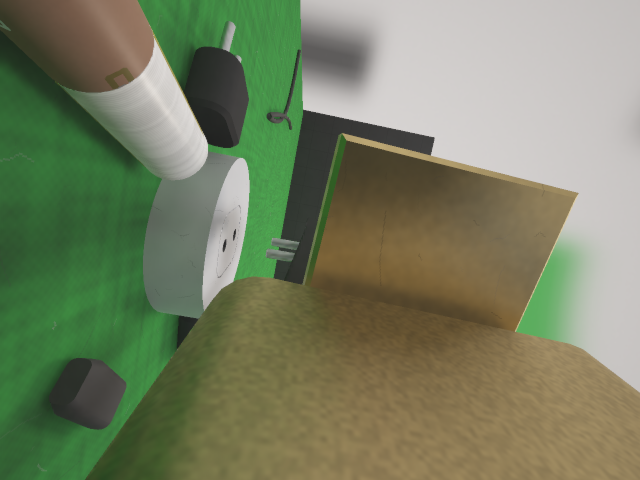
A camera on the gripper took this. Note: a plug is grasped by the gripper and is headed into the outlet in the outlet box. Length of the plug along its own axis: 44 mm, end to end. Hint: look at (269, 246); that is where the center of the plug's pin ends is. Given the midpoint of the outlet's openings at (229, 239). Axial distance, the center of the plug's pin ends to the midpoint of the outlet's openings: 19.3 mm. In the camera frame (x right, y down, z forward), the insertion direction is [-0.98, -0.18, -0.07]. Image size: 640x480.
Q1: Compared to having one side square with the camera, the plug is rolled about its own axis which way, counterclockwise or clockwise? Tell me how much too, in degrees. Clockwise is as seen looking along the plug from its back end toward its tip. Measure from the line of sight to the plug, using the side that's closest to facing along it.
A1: Counterclockwise, 18.4 deg

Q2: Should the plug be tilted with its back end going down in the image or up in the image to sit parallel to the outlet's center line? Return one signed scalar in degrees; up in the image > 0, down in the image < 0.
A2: -0.2

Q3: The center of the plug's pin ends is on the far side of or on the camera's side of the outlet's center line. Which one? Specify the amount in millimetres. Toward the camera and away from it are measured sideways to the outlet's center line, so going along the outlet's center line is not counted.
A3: Can't tell exactly from this view: probably between 7 mm to the camera's side and 3 mm to the far side. A closer look or another angle would help.

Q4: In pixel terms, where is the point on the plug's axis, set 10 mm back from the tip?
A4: (289, 250)

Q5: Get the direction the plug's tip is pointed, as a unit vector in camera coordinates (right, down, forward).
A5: [-0.98, -0.18, -0.06]

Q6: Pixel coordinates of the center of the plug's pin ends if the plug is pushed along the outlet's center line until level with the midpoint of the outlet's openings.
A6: (229, 239)
